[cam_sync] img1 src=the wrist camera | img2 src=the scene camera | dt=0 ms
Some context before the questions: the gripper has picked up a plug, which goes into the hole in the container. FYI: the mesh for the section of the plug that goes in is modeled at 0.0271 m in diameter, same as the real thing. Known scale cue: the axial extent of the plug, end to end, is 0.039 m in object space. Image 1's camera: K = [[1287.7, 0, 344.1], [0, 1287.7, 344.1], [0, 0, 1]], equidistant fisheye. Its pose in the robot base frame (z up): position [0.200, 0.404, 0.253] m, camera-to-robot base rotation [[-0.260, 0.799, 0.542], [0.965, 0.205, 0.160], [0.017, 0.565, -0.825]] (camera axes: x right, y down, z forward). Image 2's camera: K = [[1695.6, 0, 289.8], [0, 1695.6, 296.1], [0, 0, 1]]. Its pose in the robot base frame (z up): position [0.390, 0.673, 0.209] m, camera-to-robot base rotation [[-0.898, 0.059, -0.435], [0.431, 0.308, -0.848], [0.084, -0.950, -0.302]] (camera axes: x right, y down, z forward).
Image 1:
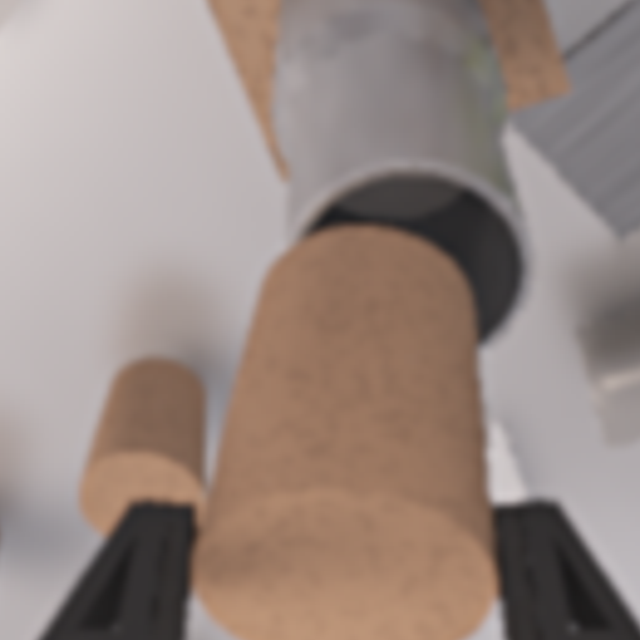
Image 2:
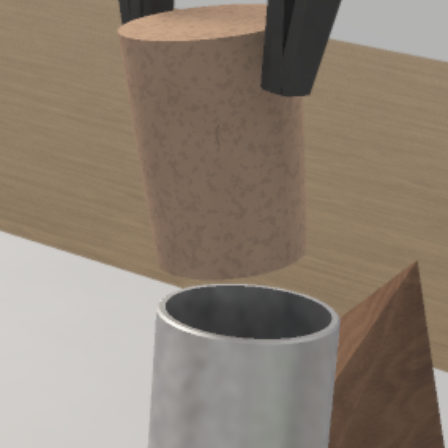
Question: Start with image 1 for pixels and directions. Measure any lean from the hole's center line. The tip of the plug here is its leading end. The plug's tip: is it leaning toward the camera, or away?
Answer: toward
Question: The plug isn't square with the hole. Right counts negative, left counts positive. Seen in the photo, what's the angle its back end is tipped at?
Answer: 5°
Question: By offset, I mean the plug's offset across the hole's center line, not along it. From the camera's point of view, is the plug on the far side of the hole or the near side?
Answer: The near side
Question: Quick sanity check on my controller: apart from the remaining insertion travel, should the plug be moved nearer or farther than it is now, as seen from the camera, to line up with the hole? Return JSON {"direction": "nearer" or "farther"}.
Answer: {"direction": "farther"}
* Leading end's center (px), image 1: (365, 312)
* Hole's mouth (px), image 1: (409, 276)
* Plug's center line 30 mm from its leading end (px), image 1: (348, 516)
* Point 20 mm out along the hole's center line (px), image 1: (420, 373)
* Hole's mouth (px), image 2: (248, 311)
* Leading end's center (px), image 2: (232, 254)
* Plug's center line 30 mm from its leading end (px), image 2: (214, 76)
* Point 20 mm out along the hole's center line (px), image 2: (258, 193)
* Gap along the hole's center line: 8.1 mm
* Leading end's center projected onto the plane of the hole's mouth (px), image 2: (228, 301)
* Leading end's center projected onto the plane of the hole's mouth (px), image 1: (363, 275)
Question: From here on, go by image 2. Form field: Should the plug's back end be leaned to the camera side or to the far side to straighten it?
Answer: The back end should be leaned 2° to the far side.
